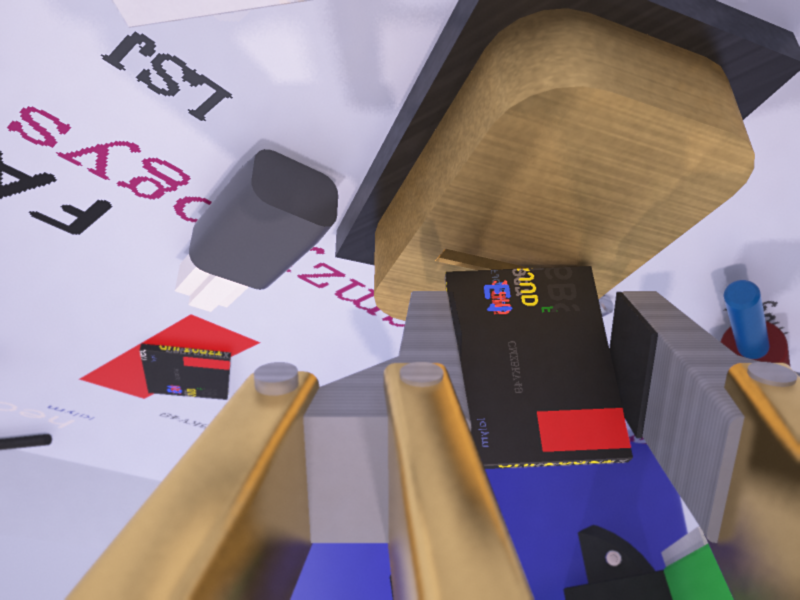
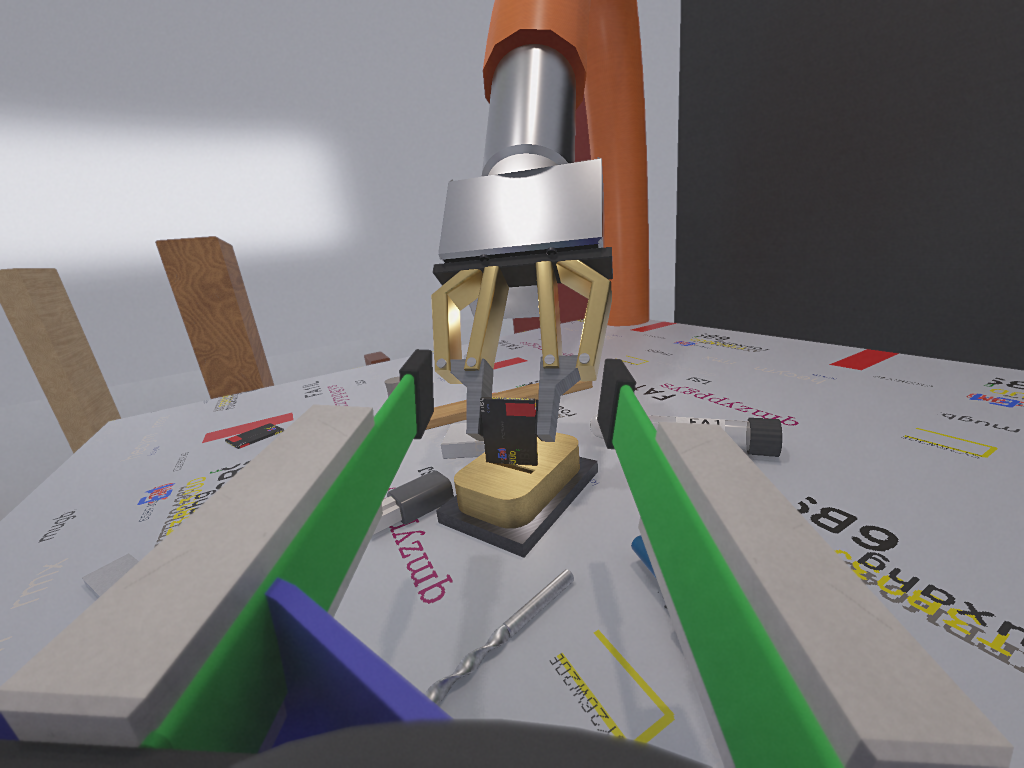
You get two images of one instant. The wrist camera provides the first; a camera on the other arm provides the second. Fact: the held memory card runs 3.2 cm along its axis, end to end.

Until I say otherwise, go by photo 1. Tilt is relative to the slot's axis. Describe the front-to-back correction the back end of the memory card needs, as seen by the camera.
Leaning toward the camera
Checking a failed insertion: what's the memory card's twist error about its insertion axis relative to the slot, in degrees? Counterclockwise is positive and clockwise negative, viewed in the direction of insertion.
21.5°
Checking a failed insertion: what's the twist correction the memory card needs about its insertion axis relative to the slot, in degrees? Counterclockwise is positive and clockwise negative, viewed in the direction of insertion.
-21.5°
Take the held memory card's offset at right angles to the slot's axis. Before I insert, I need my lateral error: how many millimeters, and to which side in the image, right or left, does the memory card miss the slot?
1.1 mm, right
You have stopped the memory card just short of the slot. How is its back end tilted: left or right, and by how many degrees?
Right, 2.3°
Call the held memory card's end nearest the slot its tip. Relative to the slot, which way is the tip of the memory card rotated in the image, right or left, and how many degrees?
Left, 2.3 degrees
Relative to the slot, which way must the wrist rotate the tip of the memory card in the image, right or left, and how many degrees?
Right, 2.3 degrees
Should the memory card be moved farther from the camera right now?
Yes
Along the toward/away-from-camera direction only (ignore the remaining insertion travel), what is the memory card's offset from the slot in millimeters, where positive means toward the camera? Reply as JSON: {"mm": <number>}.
{"mm": 0.7}
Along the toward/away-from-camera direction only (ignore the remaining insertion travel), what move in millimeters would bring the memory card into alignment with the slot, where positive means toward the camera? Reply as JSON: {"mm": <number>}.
{"mm": -0.7}
